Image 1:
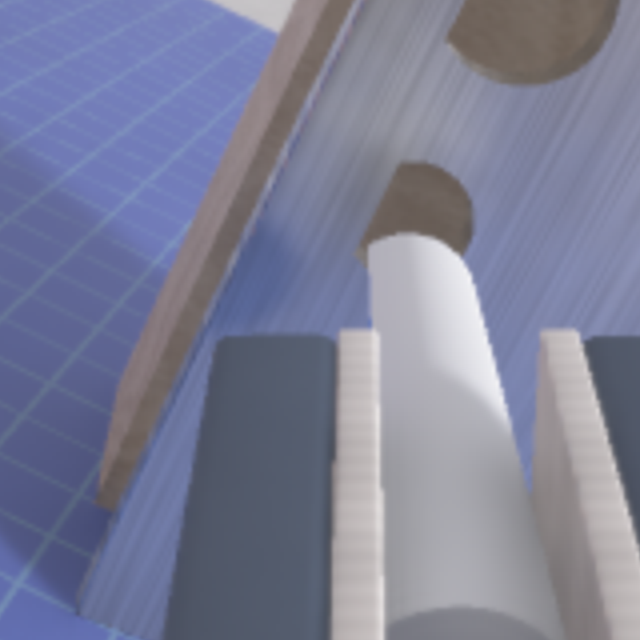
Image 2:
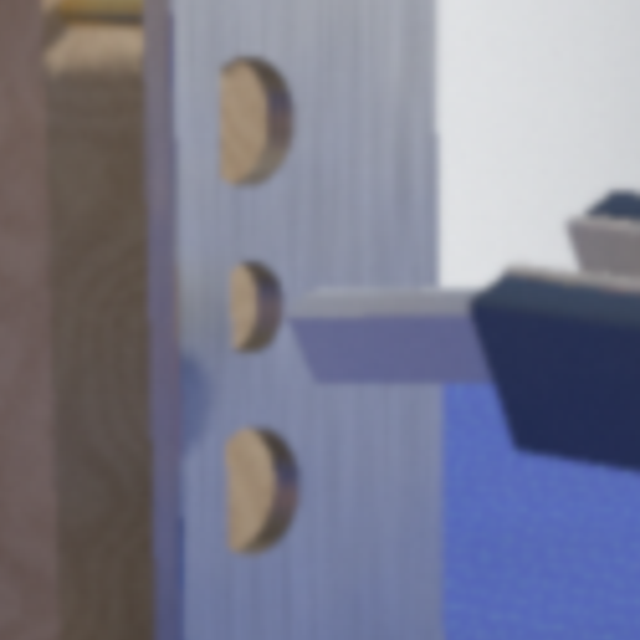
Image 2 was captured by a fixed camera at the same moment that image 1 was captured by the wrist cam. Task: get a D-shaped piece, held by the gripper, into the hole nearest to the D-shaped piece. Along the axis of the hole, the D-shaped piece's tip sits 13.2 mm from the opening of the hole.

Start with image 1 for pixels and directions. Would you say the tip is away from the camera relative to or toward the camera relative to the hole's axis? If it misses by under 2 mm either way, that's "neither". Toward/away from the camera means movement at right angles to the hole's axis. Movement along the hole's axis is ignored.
Away

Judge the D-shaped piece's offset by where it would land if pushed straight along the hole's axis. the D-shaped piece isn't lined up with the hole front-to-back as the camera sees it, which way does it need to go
forward, toward the camera

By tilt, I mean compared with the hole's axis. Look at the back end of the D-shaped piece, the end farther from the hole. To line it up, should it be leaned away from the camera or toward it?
Away

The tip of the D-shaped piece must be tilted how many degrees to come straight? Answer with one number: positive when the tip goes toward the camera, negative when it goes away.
+6.1°

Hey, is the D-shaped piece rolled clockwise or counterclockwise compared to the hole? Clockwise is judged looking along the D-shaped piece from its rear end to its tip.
Counterclockwise

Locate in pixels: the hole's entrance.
(410, 222)

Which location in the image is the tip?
(406, 300)

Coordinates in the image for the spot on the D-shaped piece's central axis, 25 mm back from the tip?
(417, 388)

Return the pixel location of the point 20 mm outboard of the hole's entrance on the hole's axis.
(427, 296)

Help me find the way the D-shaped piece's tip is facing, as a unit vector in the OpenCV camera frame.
[-0.01, -0.36, 0.93]

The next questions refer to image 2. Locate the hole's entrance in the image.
(251, 307)

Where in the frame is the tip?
(318, 337)

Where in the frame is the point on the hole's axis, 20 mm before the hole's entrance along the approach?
(351, 315)

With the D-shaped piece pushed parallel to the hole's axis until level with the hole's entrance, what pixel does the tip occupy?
(252, 331)

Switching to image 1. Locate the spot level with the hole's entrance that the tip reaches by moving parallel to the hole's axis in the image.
(397, 252)

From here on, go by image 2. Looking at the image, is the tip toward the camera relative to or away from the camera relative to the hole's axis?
Away

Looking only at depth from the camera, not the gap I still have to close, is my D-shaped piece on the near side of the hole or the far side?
It's on the far side.

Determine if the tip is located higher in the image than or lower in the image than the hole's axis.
Lower

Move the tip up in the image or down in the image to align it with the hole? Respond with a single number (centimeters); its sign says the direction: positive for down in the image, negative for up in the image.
-0.33
